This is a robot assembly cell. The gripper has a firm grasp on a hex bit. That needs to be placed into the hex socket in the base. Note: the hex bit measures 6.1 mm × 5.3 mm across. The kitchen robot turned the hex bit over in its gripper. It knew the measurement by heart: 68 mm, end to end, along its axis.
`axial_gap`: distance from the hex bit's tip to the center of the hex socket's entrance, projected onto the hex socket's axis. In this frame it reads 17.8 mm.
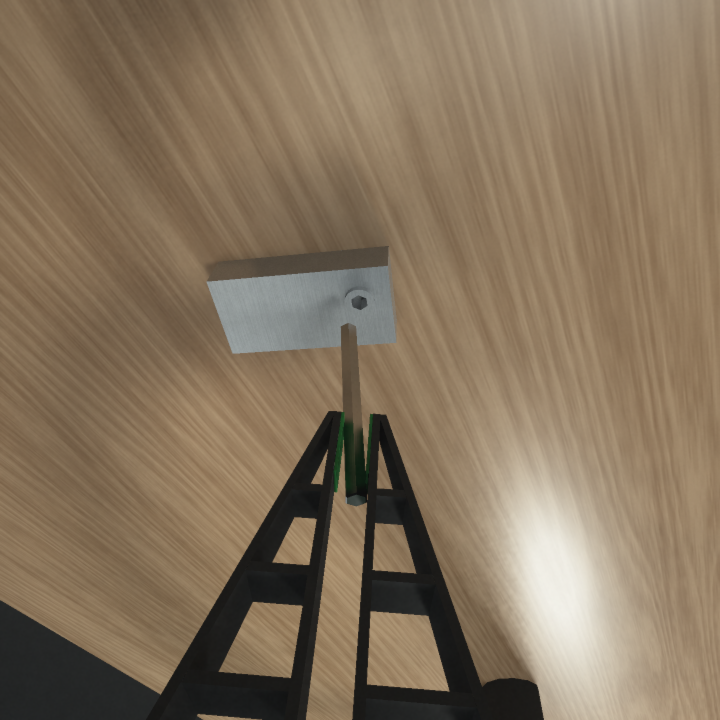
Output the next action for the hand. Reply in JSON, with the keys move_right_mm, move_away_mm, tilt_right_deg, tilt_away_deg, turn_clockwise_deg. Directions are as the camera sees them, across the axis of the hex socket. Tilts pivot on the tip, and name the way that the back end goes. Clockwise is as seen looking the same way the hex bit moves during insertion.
{"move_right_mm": 2.7, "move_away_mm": 0.0, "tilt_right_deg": -7, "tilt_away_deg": -3, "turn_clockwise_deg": -9}
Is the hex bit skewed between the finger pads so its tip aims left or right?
left
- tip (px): (348, 329)
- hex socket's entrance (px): (359, 302)
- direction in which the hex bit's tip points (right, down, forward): [-0.05, -0.67, 0.74]
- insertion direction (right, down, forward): [0.07, -0.62, 0.78]
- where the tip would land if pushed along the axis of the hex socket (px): (352, 301)
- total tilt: 7.4 deg
